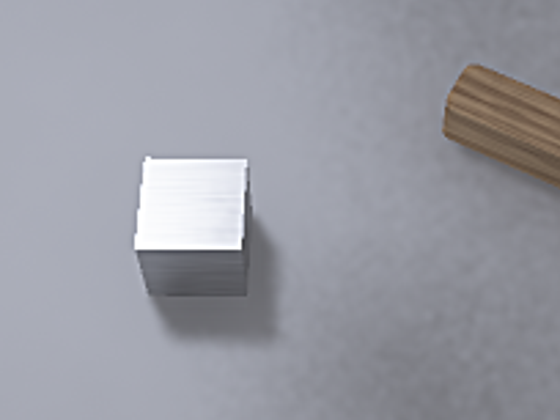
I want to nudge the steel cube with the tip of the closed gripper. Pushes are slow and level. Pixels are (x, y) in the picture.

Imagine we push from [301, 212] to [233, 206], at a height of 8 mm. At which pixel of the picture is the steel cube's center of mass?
[196, 228]

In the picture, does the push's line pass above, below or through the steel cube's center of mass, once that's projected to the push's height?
Above it

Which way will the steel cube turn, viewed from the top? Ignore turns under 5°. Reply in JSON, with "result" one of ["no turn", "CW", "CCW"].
{"result": "CCW"}
